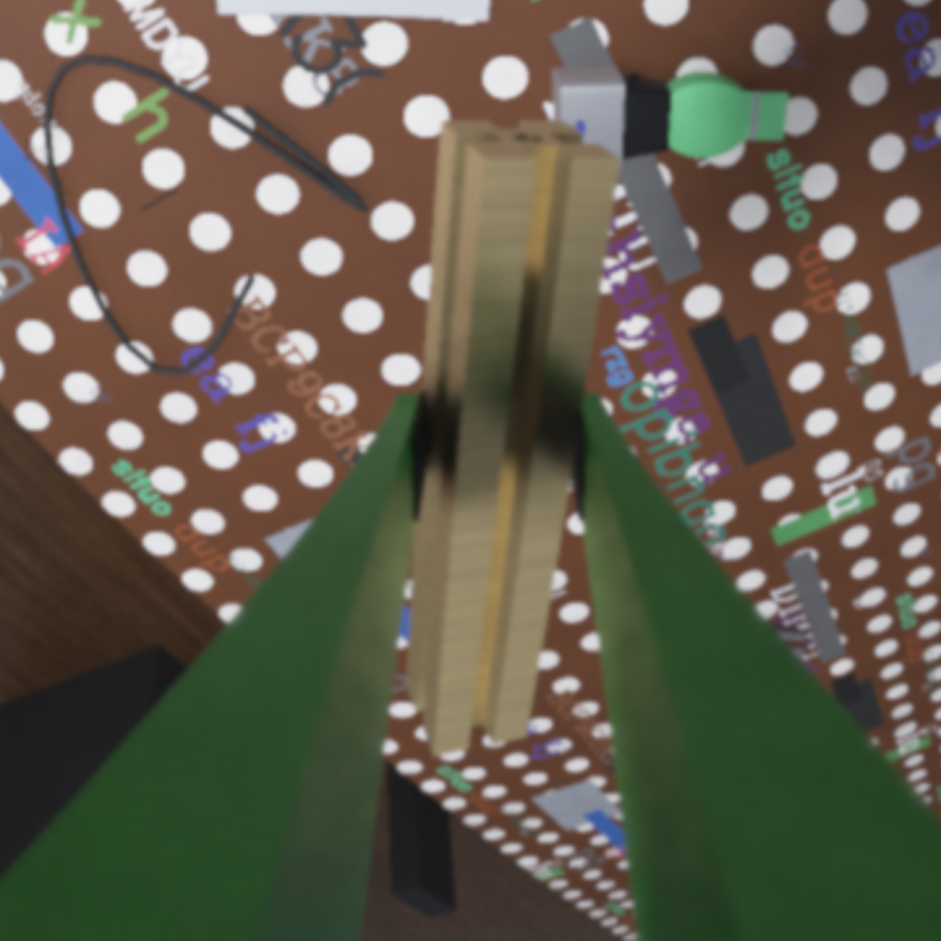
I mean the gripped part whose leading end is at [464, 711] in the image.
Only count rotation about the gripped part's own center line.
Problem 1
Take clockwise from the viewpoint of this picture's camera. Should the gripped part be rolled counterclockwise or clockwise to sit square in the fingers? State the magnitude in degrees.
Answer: clockwise, 20 deg
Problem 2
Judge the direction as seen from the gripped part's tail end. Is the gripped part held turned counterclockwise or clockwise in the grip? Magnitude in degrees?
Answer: counterclockwise, 20 deg
